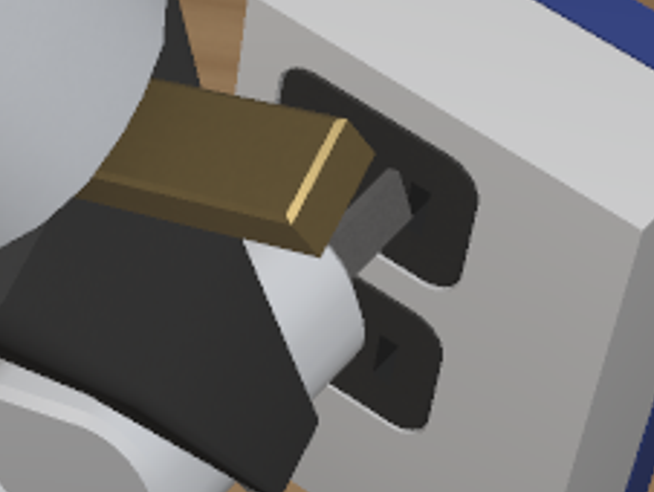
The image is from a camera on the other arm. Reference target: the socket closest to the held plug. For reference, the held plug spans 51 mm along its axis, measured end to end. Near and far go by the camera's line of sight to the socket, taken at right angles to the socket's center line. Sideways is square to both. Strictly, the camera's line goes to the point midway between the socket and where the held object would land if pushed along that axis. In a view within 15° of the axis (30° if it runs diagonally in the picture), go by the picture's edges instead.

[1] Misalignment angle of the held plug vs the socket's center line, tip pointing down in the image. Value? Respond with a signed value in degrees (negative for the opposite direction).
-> -1
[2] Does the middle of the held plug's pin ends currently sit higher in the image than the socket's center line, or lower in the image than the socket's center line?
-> higher
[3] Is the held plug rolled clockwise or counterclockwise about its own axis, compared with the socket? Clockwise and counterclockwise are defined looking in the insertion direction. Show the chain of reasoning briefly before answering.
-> Across its tip, its midline runs from [349, 156] to [363, 202]
Matched to the socket, that would run from [359, 160] to [353, 198]
So it's rolled about 24° counterclockwise
Final answer: counterclockwise
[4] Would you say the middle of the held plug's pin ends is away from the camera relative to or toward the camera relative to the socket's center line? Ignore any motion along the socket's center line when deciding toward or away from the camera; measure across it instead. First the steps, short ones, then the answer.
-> Tip at [356, 179], socket at [369, 180]
Gap along the axis ≈ 3.9 mm
Pushed straight in, it lands at [376, 159]
Its miss has a component of 19.7 px toward the camera
Scale that way ≈ 5.49 px/mm
Offset = 19.7 / 5.49 = 3.6 mm
Final answer: toward
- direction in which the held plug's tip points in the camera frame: [0.60, -0.63, 0.49]
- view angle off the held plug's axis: 55°
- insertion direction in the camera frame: [0.60, -0.60, 0.52]
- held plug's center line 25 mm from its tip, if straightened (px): [217, 313]
